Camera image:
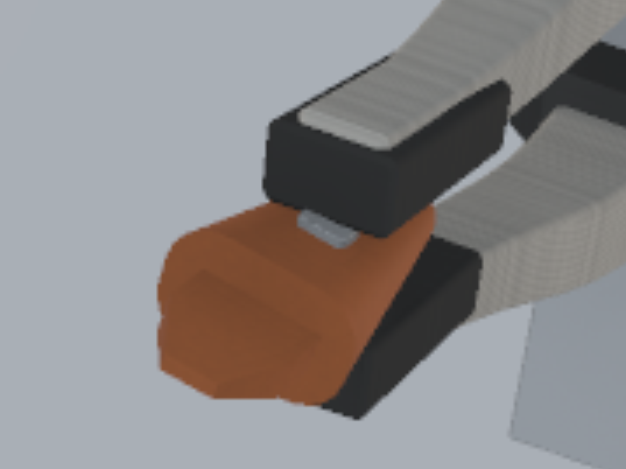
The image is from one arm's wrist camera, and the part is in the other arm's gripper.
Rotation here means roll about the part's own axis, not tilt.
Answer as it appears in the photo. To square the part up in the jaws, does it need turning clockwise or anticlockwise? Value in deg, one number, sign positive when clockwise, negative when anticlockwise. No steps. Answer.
-13

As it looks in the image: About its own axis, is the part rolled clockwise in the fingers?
yes

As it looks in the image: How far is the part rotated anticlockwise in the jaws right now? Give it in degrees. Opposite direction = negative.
-13

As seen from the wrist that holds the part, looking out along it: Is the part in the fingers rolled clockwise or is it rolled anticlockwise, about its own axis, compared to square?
anticlockwise
